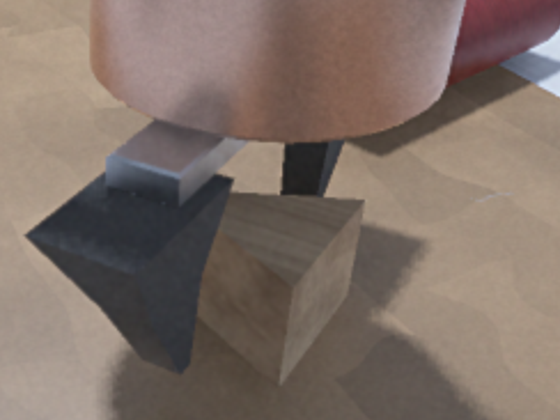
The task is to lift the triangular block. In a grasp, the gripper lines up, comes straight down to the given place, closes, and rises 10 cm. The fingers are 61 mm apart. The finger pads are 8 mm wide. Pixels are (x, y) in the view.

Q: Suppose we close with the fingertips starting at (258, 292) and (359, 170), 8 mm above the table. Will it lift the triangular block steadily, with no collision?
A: No.
